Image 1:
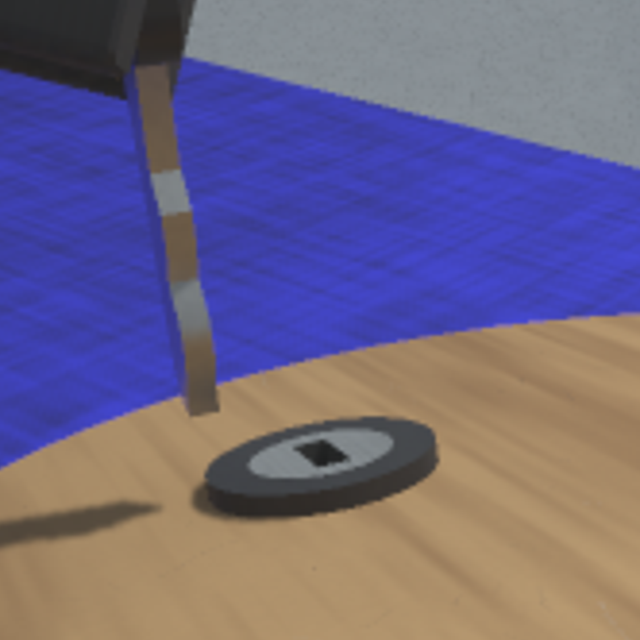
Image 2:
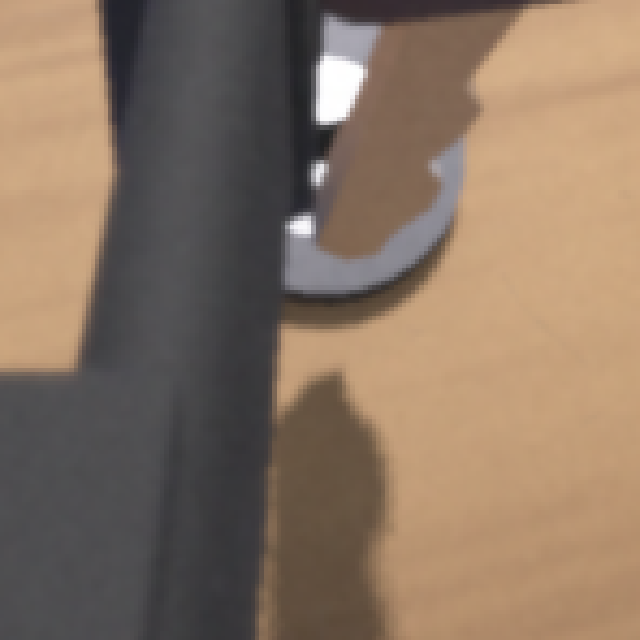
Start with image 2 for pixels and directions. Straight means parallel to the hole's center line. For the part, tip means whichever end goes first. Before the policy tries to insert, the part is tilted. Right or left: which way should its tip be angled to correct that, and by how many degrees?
Right, 4 degrees
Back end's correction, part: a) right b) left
b
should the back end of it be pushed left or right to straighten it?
left
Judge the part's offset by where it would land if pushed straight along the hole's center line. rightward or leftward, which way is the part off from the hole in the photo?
rightward
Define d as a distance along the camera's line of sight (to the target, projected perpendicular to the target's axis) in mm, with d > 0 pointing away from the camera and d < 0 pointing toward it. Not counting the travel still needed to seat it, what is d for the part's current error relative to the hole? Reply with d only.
-9.1
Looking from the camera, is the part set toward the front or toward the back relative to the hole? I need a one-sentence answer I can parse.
It is set toward the front.
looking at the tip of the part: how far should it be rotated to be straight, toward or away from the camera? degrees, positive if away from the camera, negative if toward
+2°
